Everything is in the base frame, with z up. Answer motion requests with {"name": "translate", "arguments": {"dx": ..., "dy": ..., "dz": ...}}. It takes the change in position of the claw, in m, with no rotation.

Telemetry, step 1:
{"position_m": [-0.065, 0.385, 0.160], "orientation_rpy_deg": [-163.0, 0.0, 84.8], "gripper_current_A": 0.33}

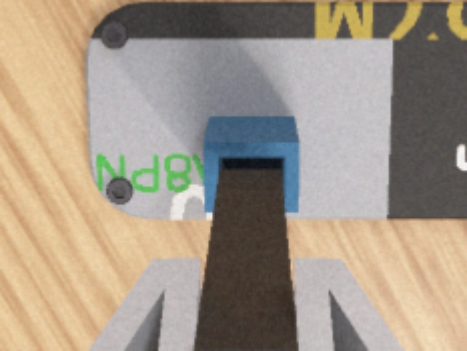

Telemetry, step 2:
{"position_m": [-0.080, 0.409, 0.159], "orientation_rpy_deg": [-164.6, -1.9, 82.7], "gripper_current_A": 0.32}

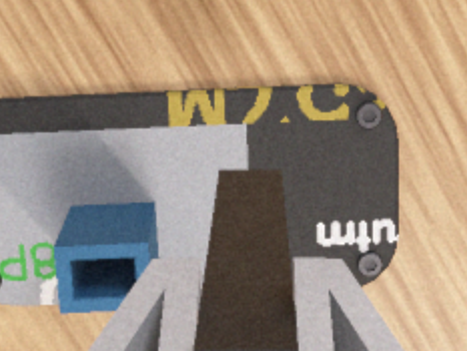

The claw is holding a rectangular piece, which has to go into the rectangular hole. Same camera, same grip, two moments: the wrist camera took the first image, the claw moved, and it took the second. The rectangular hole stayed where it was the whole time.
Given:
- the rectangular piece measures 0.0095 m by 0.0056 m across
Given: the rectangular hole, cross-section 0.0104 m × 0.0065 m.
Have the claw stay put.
{"name": "translate", "arguments": {"dx": 0.000, "dy": 0.000, "dz": 0.000}}
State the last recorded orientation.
[-164.6, -1.9, 82.7]
